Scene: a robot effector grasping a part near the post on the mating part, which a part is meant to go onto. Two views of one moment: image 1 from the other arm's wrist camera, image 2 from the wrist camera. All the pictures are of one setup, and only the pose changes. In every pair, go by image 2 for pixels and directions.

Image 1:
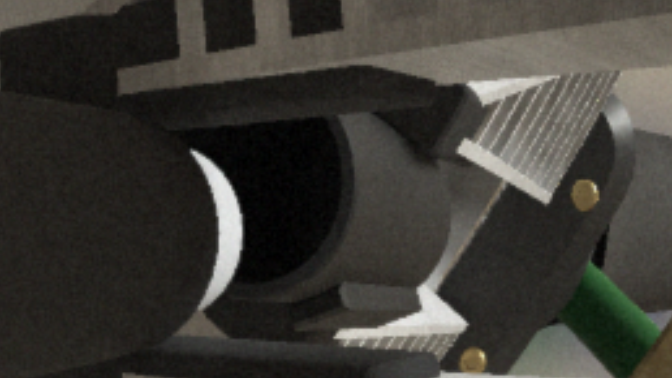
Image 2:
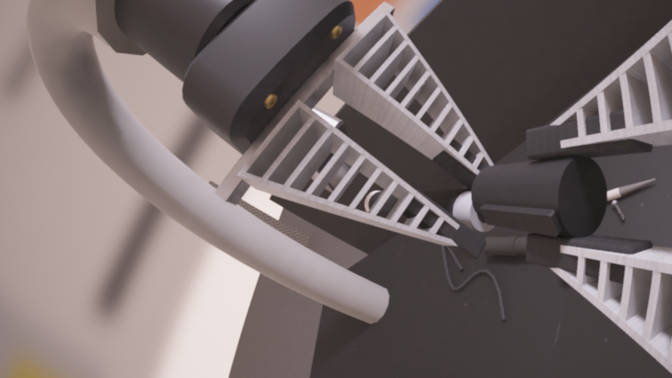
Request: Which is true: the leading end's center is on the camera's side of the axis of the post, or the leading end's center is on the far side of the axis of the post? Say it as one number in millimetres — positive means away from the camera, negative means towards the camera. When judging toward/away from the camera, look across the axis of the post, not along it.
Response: -2.1
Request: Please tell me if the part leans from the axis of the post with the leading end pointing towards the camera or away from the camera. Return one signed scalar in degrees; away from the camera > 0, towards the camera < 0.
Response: 5

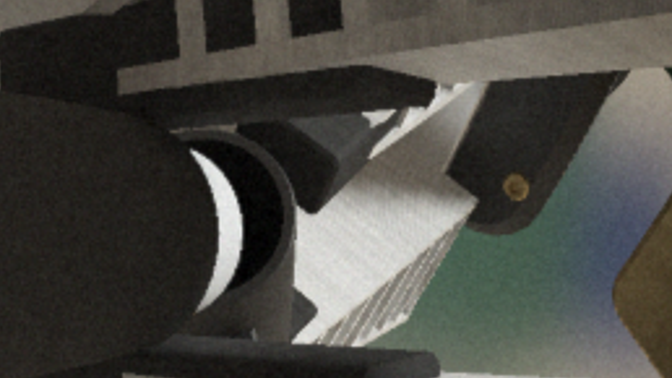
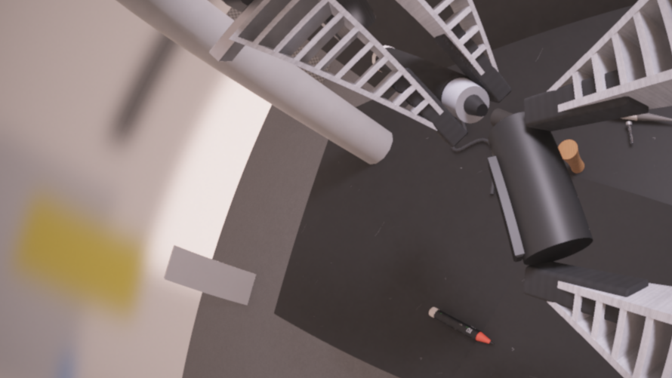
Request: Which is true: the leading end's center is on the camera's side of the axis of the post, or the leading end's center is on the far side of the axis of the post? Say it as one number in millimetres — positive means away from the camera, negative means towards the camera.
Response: 5.0

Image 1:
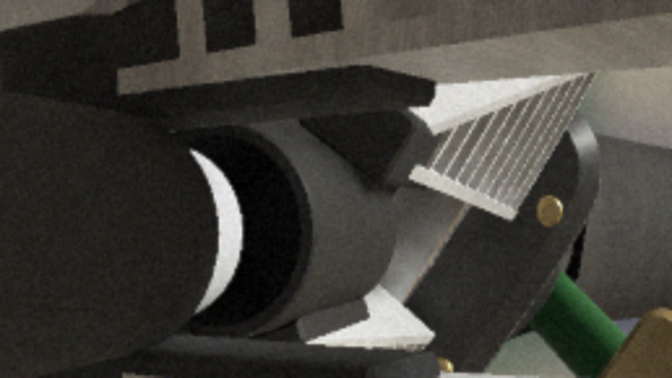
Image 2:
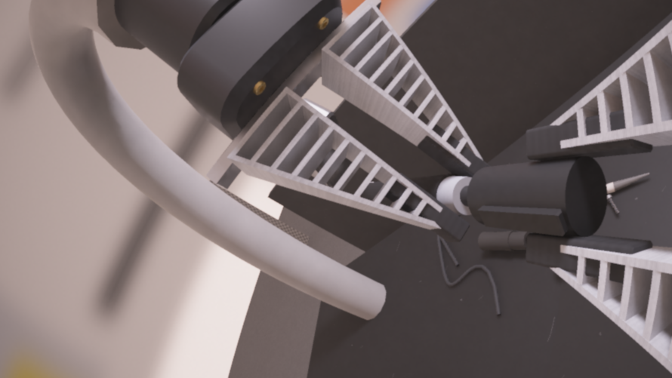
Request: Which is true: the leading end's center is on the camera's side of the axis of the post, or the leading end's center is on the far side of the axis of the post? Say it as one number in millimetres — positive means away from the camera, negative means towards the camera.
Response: 0.0
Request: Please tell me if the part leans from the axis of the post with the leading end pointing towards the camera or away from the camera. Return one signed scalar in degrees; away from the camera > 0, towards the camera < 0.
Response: 0
